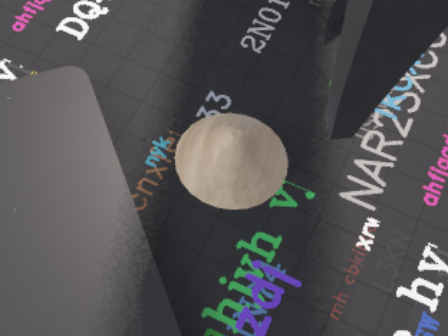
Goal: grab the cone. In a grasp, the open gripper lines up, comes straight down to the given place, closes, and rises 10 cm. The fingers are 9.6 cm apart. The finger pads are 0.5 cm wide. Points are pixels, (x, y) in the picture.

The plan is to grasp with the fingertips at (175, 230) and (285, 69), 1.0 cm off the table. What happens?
It slips out of the fingers as they lift.
